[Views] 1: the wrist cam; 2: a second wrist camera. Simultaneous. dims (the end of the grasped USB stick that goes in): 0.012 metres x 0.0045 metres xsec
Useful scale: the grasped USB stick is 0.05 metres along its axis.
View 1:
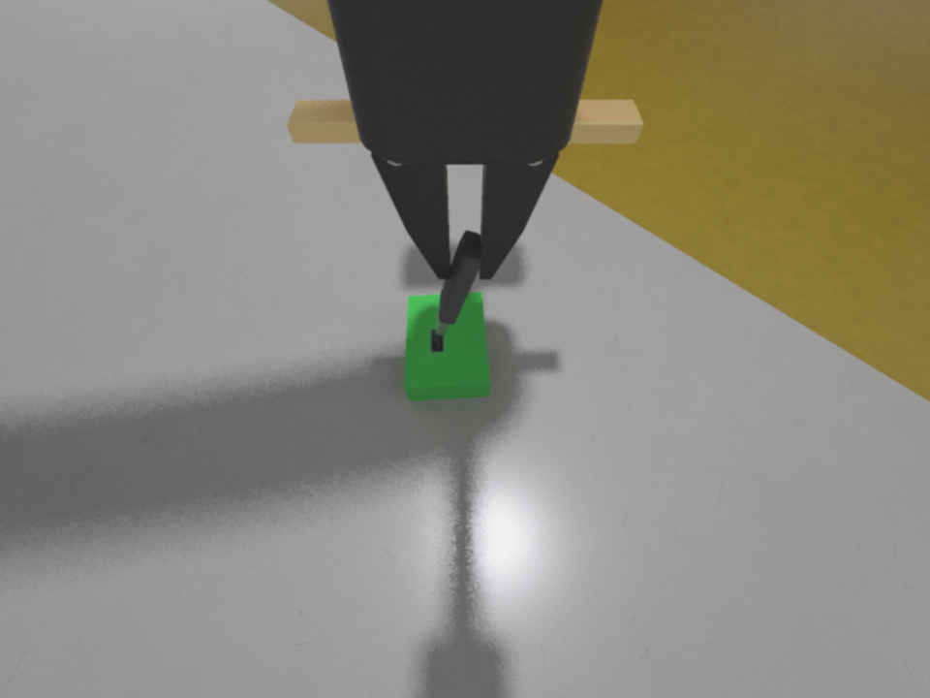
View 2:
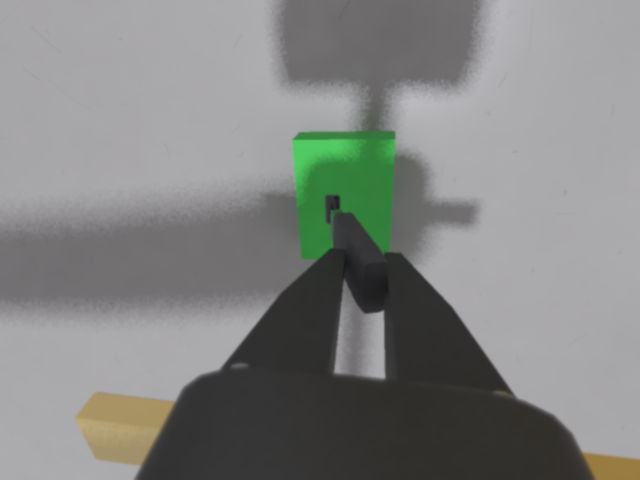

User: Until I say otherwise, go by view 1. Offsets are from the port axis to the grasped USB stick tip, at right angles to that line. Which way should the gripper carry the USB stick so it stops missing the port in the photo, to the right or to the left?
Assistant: It should carry it to the left.
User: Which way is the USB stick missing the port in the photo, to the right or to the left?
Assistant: It's missing it to the right.
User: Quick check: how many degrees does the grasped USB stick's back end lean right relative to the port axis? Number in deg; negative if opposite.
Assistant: 19.9
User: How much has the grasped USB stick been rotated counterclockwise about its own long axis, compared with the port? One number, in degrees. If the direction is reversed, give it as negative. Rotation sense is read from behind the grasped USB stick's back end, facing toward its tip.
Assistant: -2.7
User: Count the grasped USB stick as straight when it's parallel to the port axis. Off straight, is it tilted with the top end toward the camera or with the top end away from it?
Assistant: Top away
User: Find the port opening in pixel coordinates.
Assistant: [437, 340]
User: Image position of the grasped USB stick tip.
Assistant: [440, 325]
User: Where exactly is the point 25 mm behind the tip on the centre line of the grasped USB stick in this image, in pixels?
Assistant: [454, 289]
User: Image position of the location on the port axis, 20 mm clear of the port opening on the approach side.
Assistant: [432, 317]
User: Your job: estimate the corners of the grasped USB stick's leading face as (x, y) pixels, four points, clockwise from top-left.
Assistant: [436, 315], [445, 317], [444, 336], [435, 334]
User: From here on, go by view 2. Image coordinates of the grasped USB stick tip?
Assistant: [335, 223]
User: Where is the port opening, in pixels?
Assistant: [332, 209]
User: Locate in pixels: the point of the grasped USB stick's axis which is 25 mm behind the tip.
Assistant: [351, 250]
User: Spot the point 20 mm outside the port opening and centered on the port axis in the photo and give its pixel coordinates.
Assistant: [326, 230]
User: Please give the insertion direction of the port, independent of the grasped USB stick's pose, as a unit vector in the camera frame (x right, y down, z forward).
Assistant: [0.17, -0.48, 0.86]
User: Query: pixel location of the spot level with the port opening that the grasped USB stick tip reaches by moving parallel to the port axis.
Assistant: [339, 210]
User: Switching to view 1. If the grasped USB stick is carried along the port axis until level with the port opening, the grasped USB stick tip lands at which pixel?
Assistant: [442, 340]
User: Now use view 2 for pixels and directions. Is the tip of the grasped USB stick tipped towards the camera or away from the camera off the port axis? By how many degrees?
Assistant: 9.8° away
